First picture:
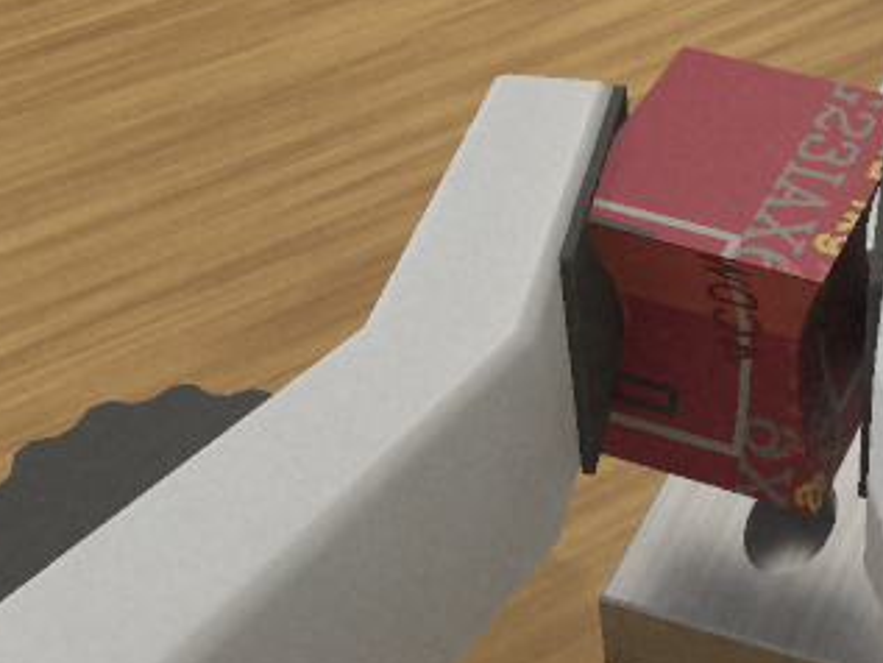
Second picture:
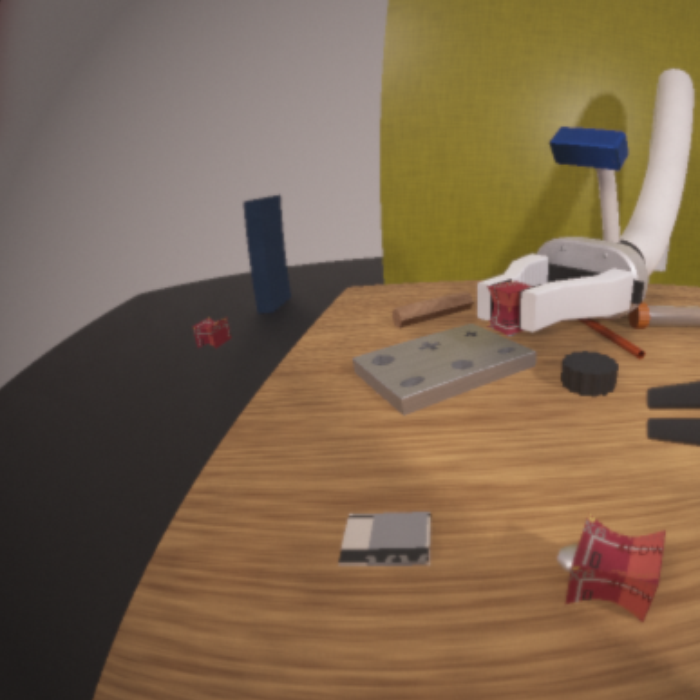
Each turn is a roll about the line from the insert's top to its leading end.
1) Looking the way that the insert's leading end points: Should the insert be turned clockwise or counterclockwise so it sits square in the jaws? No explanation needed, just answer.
Counterclockwise
